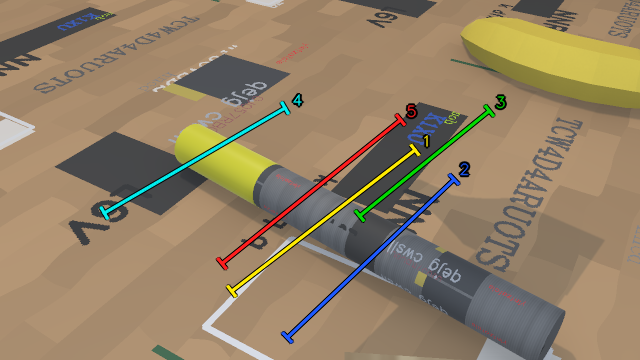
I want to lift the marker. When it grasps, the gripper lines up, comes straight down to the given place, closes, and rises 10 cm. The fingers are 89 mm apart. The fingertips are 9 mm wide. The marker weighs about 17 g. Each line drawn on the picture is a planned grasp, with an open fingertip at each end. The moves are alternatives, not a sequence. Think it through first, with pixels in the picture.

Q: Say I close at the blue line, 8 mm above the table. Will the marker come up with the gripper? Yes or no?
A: Open fingertips: (287, 337) and (454, 179)
Way in: clear.
The fingers overlap it by 9 mm from their tips.
Width at the pads: 15 mm
Once gripped, the pads press on it head-on.
Weight: about 17 g
Center of mass: (337, 222), 17 mm horizontally from the middle of where it's gripped
The pads can hold that.
Answer: Yes

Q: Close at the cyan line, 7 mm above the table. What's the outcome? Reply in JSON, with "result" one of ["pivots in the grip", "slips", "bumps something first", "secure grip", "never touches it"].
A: Open fingertips: (104, 213) and (285, 107)
Way in: clear.
The fingers overlap it by 10 mm from their tips.
Width at the pads: 15 mm
Once gripped, the pads press on it head-on.
Weight: about 17 g
Center of mass: (337, 222), 62 mm horizontally from the middle of where it's gripped
The pads can hold that.
Answer: {"result": "secure grip"}
